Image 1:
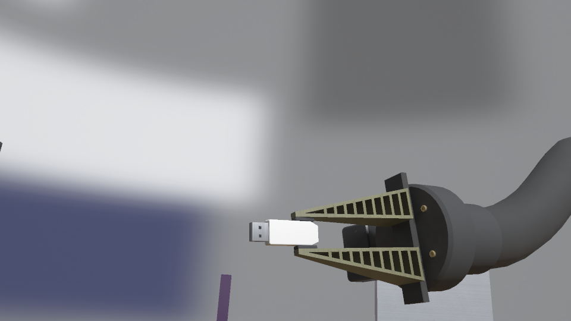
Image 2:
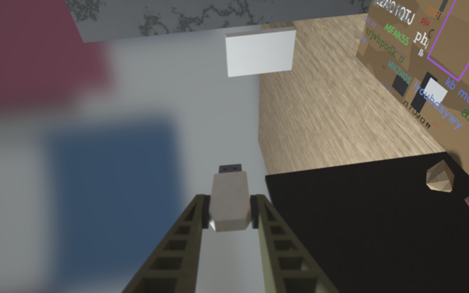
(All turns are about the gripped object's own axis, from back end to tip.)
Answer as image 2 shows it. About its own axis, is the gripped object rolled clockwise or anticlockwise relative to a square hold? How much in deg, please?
Anticlockwise, 5.8°
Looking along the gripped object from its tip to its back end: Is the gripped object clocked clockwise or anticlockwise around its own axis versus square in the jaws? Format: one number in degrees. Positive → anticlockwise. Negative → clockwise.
-5.8
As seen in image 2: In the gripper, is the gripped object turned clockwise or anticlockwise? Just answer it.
Anticlockwise
